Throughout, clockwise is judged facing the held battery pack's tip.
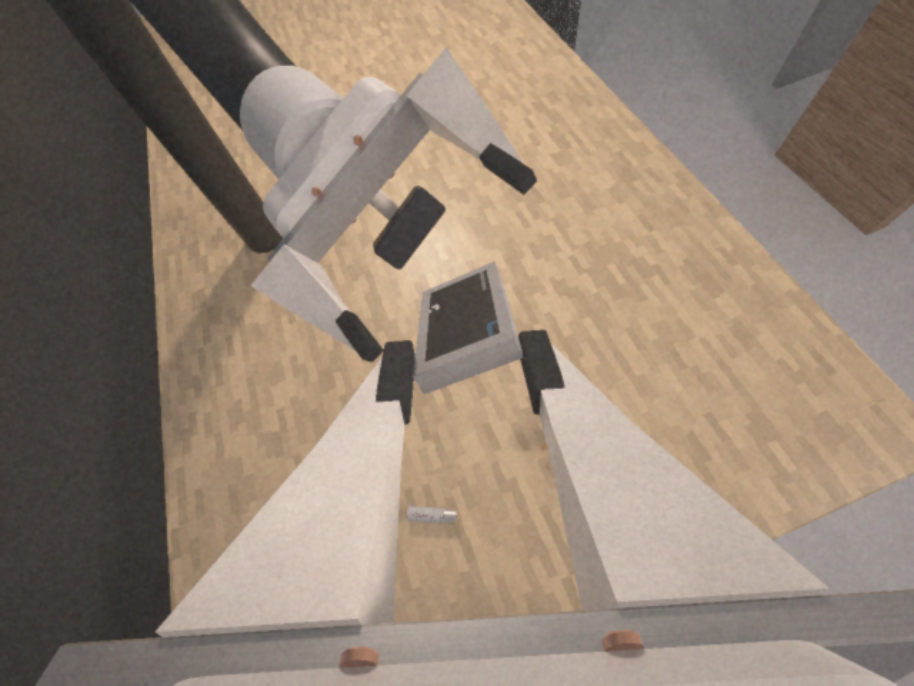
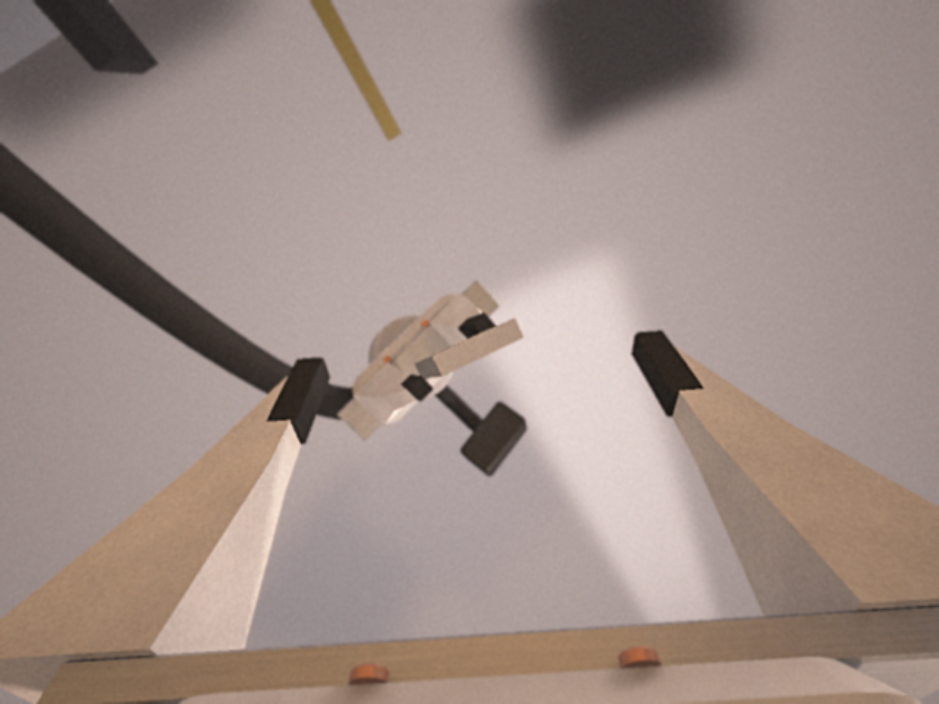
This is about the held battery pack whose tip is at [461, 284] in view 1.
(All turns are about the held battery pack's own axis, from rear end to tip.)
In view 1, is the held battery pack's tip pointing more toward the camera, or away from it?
Away
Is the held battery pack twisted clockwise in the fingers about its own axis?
Yes
